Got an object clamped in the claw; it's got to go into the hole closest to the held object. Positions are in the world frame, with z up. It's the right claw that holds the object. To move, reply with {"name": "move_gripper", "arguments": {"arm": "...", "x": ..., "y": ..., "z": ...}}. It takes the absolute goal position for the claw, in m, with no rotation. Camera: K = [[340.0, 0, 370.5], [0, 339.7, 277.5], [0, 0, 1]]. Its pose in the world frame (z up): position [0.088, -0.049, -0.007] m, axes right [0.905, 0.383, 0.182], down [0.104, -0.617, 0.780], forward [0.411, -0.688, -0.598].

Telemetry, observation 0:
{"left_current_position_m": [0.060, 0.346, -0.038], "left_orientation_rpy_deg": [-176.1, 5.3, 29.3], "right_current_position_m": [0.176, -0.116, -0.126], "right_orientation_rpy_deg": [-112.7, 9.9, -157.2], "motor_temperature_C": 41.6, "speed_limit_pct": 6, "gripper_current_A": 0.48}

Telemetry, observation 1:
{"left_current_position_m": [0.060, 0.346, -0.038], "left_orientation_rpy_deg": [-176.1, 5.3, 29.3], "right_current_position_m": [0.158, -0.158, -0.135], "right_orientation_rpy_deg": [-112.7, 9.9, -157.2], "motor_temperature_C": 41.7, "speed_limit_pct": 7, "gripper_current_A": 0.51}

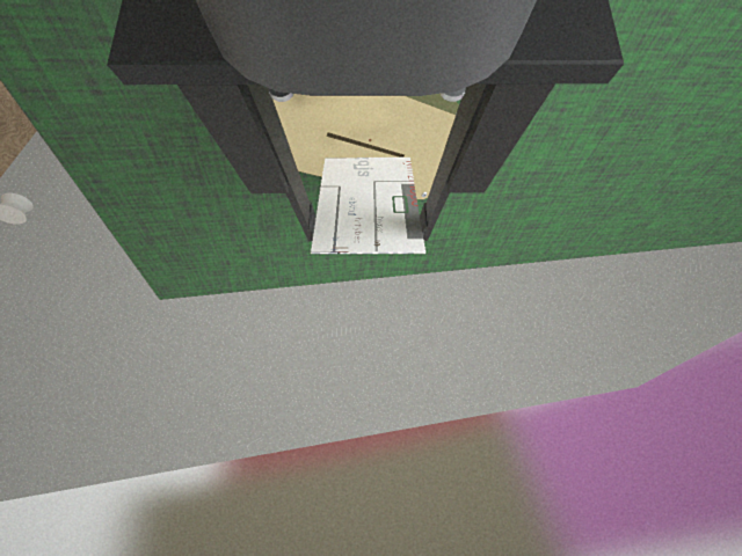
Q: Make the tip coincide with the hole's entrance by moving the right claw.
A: {"name": "move_gripper", "arguments": {"arm": "right", "x": 0.160, "y": -0.157, "z": -0.149}}
